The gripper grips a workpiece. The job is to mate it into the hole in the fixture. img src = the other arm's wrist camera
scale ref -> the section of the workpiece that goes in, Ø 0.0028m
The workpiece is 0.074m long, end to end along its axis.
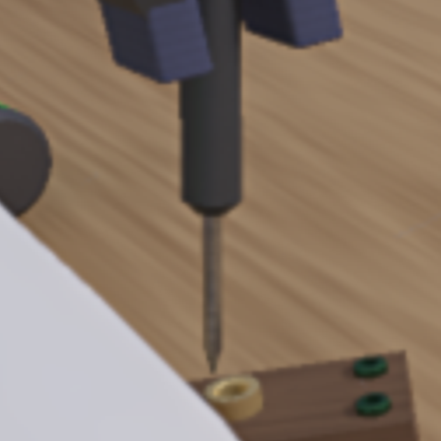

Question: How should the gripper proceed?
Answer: Swing the workpiece's upper end 10.8° to the left and 9.6° nearer to the camera, pivoting on its tip. Move the workpiece 2.3 mm to the right and 3.0 mm nearer to the camera. Then guide it straight in.

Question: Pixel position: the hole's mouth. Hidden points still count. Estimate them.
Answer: [232, 388]

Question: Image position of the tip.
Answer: [213, 374]

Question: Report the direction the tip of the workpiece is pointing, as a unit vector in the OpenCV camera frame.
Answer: [-0.07, 0.95, 0.30]

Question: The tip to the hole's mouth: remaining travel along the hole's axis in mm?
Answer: 1.4 mm

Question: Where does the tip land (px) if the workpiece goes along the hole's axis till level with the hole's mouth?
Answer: [214, 382]

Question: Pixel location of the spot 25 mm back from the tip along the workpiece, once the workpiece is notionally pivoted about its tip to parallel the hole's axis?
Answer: [180, 220]
